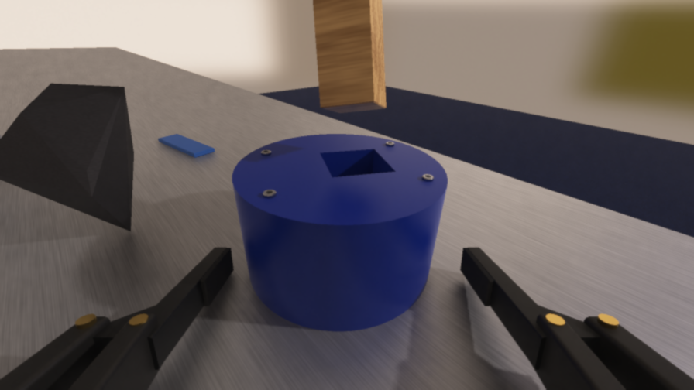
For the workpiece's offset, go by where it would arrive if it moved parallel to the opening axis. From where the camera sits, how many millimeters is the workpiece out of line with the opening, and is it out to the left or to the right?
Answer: 1.0 mm, to the left

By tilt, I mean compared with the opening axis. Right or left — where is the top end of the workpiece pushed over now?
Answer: It is pushed over to the left.

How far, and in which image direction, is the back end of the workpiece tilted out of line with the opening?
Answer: 5° to the left

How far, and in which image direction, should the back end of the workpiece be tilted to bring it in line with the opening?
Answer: 5° to the right

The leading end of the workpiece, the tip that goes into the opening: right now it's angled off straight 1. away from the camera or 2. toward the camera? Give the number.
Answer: 2

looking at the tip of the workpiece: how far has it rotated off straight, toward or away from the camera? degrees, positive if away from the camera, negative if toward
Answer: -21°

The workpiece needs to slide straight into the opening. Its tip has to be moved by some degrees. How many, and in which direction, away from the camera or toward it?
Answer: 21 degrees, away from the camera.
